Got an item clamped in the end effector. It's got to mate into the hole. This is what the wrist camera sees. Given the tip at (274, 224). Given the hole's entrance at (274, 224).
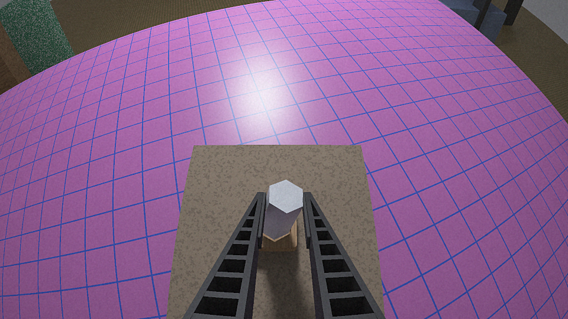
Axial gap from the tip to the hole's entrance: 6.2 mm
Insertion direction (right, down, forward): [0.00, 0.56, 0.83]
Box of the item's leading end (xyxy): [259, 211, 288, 239]

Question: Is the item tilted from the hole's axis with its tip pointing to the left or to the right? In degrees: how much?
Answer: 13 deg left

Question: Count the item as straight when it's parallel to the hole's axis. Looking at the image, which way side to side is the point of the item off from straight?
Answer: Left

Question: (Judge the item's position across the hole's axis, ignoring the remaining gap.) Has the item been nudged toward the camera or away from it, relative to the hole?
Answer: Toward it

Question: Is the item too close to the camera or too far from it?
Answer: Too close

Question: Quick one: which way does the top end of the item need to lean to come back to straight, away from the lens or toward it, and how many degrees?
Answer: Toward the lens, 4°

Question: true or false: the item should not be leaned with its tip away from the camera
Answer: false

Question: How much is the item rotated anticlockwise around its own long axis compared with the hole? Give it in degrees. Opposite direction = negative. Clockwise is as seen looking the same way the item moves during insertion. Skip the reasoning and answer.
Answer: 0
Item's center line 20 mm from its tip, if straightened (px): (273, 213)

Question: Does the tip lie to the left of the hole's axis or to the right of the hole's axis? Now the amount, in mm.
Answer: 0.5 mm left
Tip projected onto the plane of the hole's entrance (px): (274, 227)
